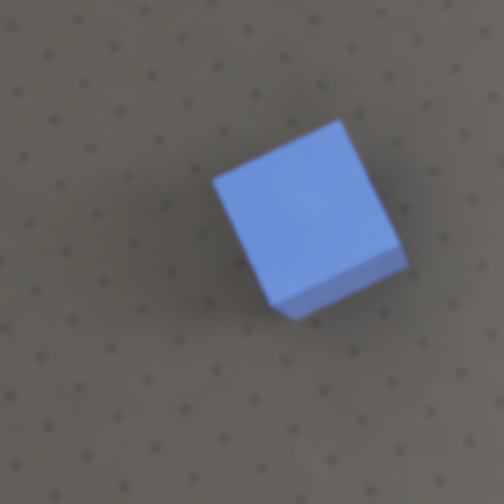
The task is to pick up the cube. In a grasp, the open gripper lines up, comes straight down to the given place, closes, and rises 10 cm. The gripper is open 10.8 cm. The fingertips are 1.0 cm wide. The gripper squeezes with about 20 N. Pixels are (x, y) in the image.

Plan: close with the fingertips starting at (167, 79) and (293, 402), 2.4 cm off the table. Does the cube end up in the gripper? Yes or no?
No
